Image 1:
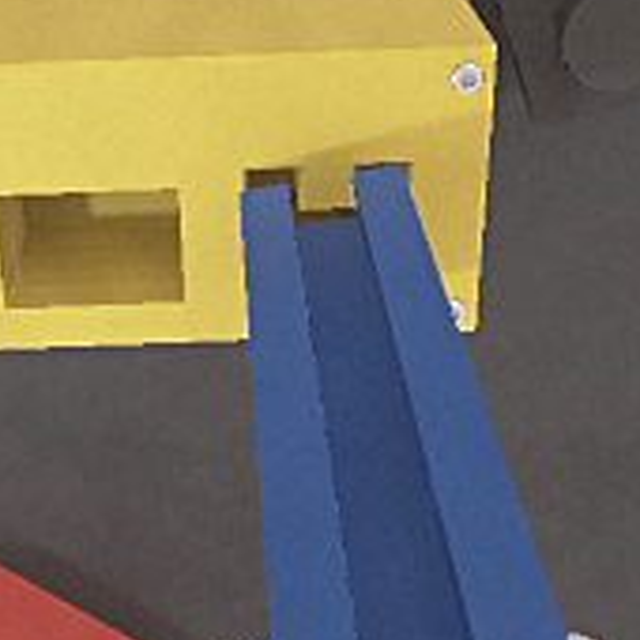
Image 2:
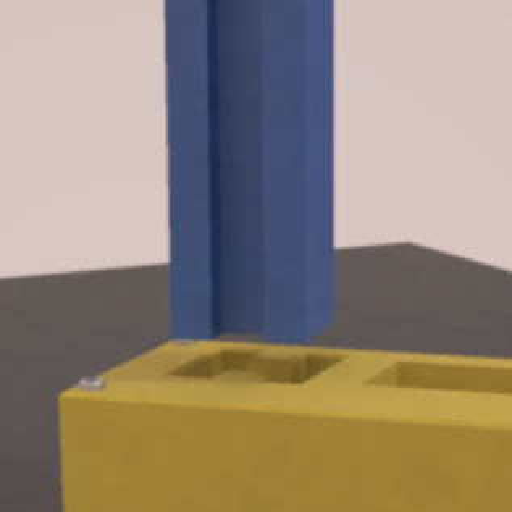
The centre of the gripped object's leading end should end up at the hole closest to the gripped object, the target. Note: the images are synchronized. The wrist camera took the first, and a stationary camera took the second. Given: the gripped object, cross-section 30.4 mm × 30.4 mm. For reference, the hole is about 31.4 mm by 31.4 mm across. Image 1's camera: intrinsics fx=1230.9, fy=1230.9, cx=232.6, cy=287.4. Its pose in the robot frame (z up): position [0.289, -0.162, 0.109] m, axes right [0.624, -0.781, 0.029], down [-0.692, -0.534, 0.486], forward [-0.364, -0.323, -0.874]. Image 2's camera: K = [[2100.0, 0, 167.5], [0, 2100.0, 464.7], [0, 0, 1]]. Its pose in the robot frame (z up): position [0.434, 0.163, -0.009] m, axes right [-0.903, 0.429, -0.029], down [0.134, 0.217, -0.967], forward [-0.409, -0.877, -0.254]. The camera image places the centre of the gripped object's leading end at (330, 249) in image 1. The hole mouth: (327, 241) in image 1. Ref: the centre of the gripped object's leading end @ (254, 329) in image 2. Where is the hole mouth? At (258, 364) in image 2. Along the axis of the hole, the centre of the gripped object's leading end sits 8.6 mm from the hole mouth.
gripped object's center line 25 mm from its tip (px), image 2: (253, 218)
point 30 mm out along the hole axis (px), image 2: (255, 233)
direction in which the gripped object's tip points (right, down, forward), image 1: [-0.03, -0.50, 0.86]
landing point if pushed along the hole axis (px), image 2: (254, 367)
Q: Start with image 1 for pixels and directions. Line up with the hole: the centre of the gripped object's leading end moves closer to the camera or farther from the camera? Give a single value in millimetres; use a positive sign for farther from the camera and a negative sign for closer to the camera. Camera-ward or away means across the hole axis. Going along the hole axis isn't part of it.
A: 2.7
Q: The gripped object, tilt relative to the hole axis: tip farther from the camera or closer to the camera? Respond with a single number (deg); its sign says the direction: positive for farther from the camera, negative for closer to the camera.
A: -1.0
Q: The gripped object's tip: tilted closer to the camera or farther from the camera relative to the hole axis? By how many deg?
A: 1.0° closer
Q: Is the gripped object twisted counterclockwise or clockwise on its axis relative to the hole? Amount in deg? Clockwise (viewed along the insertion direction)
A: 8.5° counterclockwise
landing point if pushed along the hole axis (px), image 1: (326, 228)
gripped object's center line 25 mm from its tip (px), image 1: (344, 317)
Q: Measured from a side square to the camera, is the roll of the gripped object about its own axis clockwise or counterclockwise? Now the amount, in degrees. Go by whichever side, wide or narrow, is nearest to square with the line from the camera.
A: 2.2° clockwise
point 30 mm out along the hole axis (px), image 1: (343, 317)
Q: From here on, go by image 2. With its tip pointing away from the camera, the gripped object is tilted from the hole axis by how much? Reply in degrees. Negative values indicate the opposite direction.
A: -0.9
